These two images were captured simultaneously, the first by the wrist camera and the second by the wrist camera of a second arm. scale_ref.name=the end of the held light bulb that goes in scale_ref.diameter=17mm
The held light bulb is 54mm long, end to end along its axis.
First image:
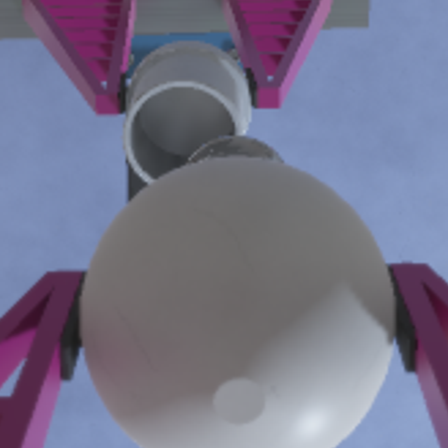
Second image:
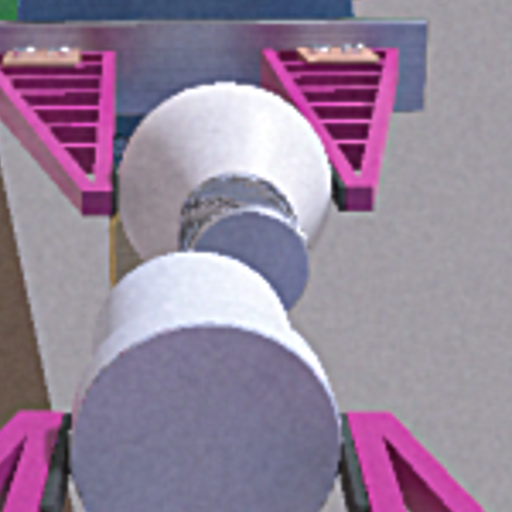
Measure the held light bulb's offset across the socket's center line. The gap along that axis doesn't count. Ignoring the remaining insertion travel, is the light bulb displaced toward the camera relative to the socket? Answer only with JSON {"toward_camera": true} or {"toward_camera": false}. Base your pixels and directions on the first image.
{"toward_camera": true}
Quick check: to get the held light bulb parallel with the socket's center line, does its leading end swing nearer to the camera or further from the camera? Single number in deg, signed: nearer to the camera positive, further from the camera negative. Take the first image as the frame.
0
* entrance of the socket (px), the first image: x=183, y=137
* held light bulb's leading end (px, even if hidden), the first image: x=235, y=186
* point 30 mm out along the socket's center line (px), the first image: x=172, y=203
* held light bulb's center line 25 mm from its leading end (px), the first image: x=236, y=261
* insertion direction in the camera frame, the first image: [-0.01, -0.23, 0.97]
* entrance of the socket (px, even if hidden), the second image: x=191, y=344
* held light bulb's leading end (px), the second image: x=248, y=269
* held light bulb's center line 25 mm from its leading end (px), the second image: x=231, y=213
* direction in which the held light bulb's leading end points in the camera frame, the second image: [0.07, 0.23, -0.97]
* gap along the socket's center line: 25.7 mm
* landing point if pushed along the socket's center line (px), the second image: x=273, y=348
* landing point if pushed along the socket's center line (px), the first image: x=234, y=132
